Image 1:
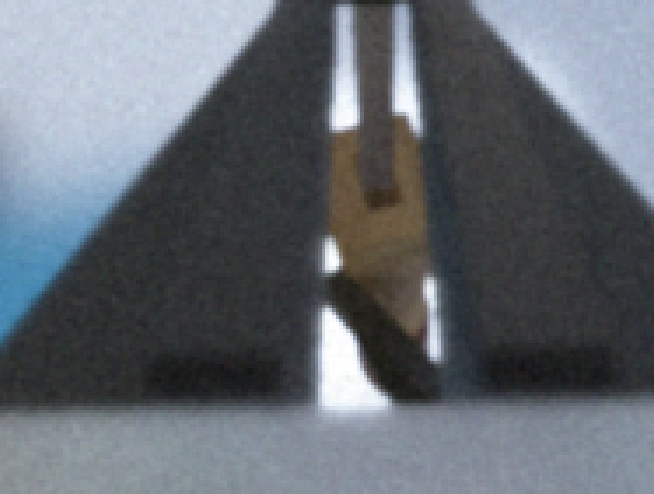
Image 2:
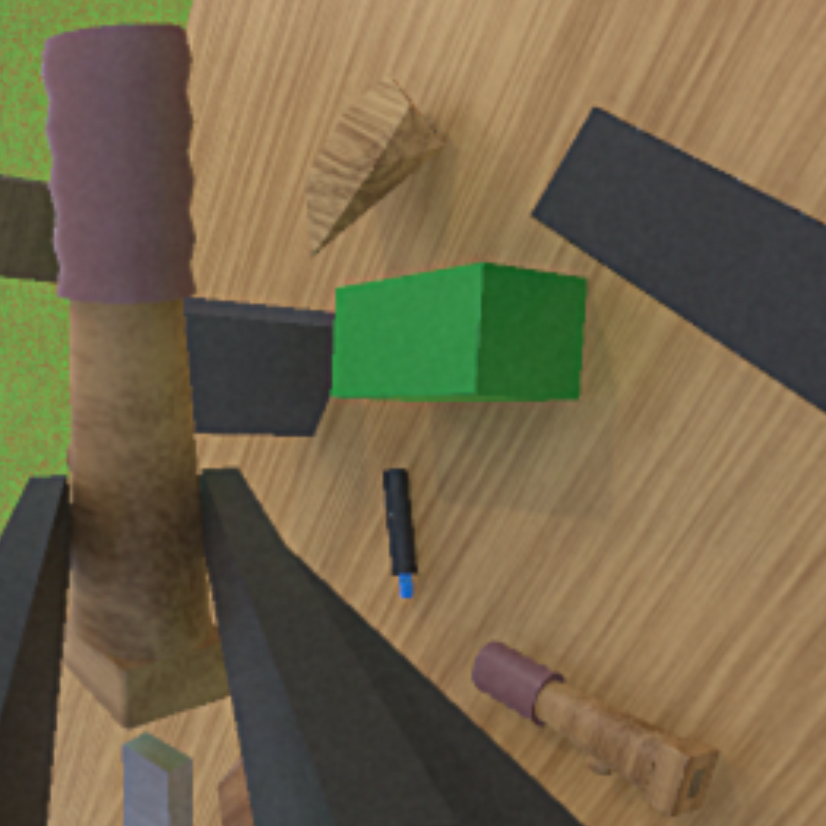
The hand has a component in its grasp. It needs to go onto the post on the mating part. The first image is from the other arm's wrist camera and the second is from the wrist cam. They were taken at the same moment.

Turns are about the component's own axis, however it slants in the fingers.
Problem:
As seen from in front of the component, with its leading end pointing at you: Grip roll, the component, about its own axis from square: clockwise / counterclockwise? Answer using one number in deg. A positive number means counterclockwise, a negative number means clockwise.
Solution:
-26
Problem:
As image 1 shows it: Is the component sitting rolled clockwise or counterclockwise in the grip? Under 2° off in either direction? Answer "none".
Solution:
clockwise
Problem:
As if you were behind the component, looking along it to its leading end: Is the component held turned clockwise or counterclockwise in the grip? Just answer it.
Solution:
counterclockwise
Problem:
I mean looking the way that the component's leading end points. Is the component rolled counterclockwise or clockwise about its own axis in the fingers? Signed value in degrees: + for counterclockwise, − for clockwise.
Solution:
+26
